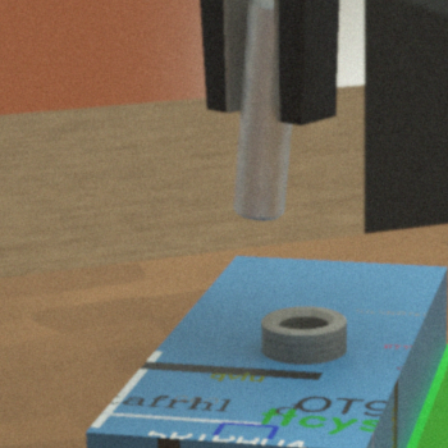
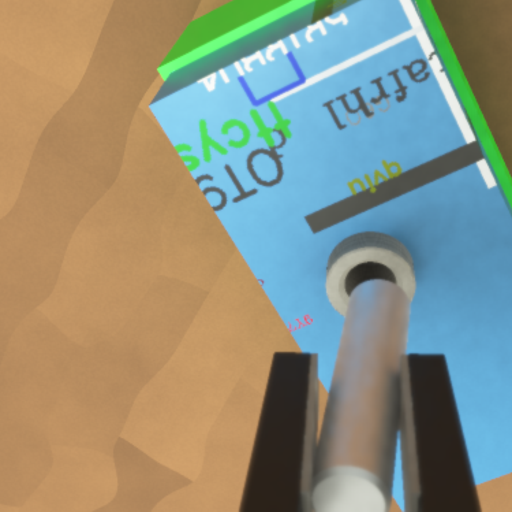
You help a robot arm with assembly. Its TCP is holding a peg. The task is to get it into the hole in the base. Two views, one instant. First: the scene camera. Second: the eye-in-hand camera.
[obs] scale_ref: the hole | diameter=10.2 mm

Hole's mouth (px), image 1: [304, 319]
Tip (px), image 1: [258, 213]
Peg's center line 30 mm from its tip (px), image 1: [270, 61]
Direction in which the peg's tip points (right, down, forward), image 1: [-0.11, 0.92, 0.37]
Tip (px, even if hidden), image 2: [379, 303]
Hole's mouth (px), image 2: [370, 287]
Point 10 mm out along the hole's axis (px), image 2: [371, 316]
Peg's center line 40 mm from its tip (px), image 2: [350, 492]
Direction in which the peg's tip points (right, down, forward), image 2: [0.13, -0.43, 0.89]
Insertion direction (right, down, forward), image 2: [0.01, -0.42, 0.91]
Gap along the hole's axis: 25.1 mm
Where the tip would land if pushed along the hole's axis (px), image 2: [376, 230]
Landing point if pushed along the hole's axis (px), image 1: [261, 335]

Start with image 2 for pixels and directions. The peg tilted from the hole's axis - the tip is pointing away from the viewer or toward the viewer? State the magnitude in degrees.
Toward, 1°

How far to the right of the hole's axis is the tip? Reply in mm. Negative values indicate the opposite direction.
1.5

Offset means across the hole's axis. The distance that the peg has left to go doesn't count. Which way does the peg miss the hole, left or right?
right

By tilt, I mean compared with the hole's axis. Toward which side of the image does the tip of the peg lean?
Right

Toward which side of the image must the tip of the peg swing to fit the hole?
Left

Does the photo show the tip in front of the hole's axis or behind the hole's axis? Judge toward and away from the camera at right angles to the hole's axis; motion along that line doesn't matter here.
In front

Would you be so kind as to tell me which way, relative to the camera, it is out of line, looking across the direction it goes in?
Toward the camera
